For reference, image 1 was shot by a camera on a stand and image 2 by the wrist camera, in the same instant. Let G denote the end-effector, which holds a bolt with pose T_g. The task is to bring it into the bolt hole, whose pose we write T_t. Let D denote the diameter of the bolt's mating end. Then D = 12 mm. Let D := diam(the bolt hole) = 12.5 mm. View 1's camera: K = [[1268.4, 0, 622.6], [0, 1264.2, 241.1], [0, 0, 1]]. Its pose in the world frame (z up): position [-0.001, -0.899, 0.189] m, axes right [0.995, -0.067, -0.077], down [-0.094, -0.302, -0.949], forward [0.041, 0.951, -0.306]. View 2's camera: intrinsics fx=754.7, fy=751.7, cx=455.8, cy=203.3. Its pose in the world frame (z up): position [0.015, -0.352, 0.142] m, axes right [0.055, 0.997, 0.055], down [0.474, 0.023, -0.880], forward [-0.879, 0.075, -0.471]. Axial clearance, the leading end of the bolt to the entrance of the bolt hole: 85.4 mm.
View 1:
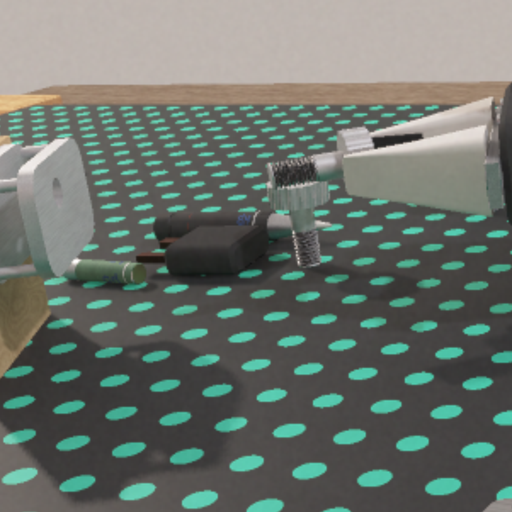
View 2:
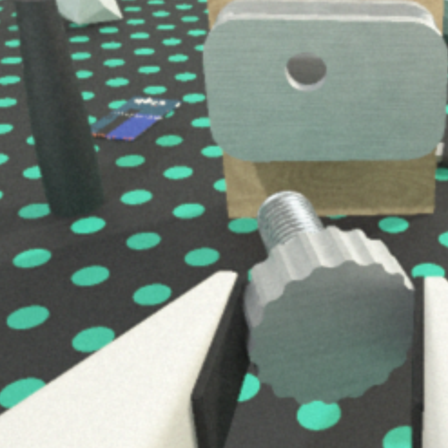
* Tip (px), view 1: (270, 176)
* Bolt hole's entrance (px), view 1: (57, 192)
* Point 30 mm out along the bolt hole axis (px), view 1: (133, 184)
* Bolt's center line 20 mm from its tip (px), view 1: (318, 168)
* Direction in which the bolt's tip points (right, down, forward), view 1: [-0.91, 0.19, -0.36]
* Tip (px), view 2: (284, 215)
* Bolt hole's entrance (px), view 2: (306, 71)
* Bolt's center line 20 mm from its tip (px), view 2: (307, 264)
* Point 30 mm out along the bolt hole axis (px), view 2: (303, 107)
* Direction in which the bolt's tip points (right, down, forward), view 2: [-0.39, -0.45, 0.80]
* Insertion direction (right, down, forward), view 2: [-0.15, -0.47, 0.87]
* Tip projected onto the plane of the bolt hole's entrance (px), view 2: (299, 80)
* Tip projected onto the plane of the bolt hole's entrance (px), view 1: (57, 200)

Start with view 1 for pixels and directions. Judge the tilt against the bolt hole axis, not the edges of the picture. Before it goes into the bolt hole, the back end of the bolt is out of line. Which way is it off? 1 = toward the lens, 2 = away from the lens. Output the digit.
2

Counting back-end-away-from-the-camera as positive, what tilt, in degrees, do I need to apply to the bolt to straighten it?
-14.4 degrees

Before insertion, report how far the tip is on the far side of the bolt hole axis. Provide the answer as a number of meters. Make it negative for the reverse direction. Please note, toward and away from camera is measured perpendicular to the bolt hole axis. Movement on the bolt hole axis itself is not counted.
-0.002

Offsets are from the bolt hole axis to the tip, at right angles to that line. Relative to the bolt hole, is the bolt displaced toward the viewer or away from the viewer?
Toward the viewer

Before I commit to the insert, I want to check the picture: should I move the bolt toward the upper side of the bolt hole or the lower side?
Move it toward the upper side in the picture.

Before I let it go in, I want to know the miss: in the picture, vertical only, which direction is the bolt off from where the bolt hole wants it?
Down

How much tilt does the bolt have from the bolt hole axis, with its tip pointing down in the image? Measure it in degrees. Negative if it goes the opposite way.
3.4

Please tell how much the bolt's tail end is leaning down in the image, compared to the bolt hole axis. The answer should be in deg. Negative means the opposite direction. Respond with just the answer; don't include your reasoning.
-3.4

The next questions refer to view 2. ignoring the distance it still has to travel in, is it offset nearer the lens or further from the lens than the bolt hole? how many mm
further from the lens, 3 mm
